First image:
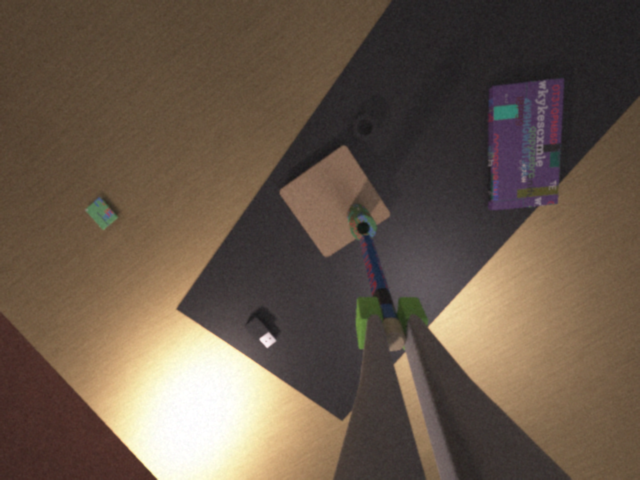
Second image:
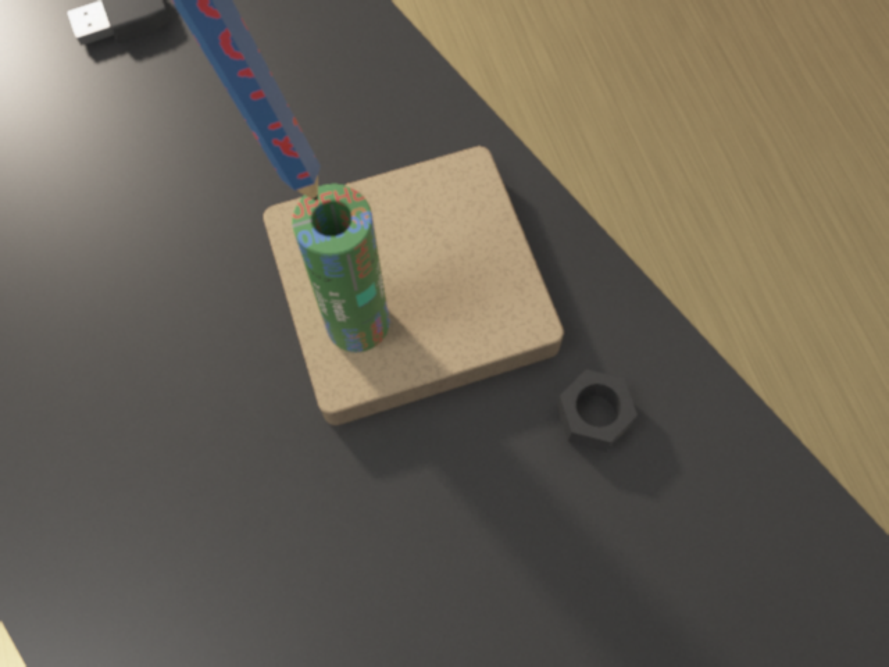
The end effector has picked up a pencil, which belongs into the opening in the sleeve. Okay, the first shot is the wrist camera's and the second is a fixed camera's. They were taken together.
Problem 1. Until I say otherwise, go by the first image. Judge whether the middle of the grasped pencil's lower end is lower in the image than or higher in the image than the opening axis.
lower
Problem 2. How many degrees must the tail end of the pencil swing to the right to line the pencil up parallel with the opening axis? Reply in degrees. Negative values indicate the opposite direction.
-1
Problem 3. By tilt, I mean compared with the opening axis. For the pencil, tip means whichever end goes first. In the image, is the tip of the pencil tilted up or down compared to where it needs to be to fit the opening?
up
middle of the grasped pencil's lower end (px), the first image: (364, 234)
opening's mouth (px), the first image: (363, 228)
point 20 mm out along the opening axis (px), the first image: (366, 234)
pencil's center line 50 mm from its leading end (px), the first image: (373, 268)
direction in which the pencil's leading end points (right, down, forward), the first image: [0.01, -0.39, 0.92]
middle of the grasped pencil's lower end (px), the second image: (316, 199)
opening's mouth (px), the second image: (331, 218)
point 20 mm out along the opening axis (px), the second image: (320, 171)
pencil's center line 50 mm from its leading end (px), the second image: (230, 49)
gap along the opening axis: 8 mm
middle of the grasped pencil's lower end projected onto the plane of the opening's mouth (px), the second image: (320, 216)
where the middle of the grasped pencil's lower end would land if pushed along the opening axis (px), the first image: (363, 231)
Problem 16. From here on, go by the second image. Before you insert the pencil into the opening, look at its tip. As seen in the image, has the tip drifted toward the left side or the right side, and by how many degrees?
The right side, 9 degrees
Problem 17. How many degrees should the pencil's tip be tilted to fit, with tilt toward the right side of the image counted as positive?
-9°
